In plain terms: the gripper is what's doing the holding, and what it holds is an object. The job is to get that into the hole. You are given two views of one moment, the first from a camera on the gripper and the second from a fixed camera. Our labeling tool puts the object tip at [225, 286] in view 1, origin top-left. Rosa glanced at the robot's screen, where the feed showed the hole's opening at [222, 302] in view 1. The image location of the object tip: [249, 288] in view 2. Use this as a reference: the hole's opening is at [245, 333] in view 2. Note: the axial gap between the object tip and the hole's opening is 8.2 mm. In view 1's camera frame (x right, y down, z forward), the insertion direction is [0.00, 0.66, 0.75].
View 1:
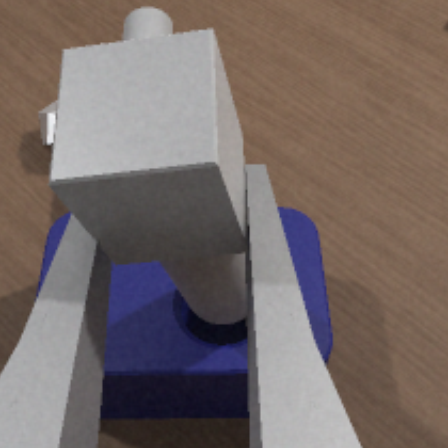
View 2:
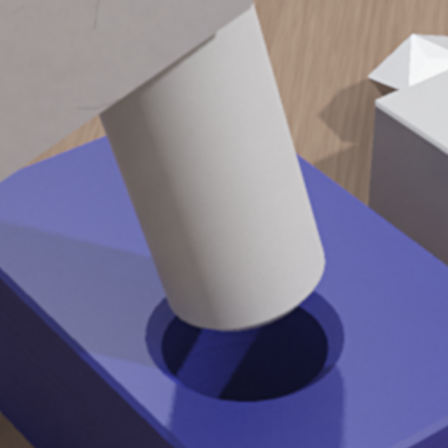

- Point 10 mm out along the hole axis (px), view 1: [222, 283]
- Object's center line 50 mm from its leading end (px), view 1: [183, 201]
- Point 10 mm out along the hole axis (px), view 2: [245, 273]
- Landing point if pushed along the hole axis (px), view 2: [248, 337]
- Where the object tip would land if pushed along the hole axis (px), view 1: [225, 302]
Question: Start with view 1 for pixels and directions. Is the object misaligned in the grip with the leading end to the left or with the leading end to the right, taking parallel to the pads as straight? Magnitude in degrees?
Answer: Right, 10°
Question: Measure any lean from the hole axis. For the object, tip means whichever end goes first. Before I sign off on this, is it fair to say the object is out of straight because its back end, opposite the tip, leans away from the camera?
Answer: No
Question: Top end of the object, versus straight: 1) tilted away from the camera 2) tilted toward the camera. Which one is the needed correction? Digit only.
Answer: 1
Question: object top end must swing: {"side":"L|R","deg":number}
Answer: {"side":"R","deg":10}
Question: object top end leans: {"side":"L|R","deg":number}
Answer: {"side":"L","deg":10}
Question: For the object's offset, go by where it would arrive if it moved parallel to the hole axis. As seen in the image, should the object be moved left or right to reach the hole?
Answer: Left
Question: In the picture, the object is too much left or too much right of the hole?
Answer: Too much right
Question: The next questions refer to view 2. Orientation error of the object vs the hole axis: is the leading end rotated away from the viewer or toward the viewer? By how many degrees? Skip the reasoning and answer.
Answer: Toward, 2°
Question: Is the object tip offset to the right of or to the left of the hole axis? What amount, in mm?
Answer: Right, 0.5 mm
